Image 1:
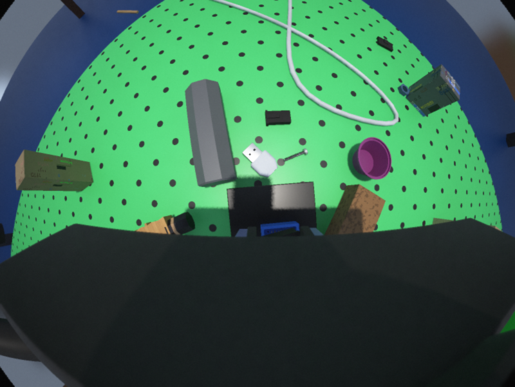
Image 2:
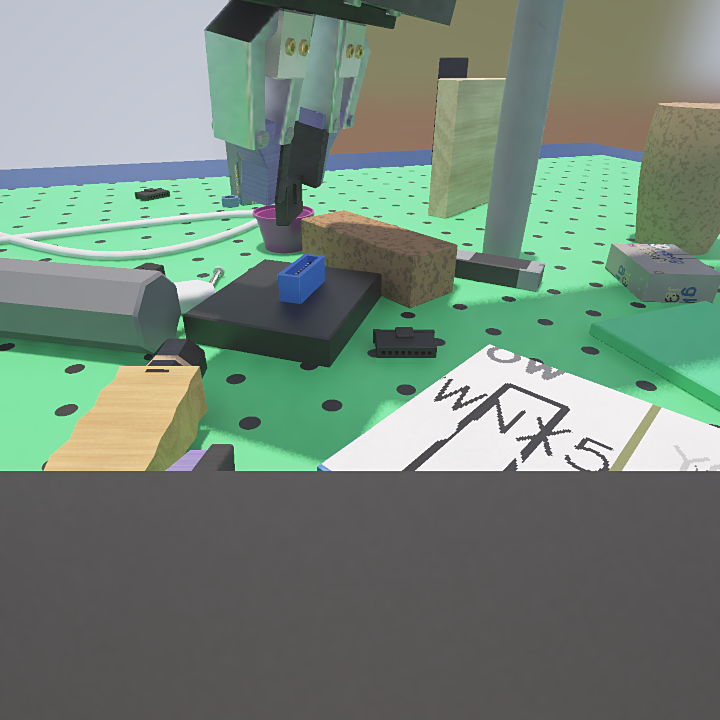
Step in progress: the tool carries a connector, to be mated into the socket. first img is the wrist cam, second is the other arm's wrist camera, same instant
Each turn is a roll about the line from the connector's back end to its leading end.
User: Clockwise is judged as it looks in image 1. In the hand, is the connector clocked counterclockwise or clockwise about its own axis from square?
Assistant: counterclockwise
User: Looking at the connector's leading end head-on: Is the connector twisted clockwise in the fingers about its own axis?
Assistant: yes
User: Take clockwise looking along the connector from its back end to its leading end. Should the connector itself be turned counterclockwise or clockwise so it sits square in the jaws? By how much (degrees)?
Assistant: clockwise, 15°
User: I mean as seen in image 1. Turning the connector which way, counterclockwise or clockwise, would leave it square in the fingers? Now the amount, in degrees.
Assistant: clockwise, 15°
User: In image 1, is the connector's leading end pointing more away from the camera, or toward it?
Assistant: away
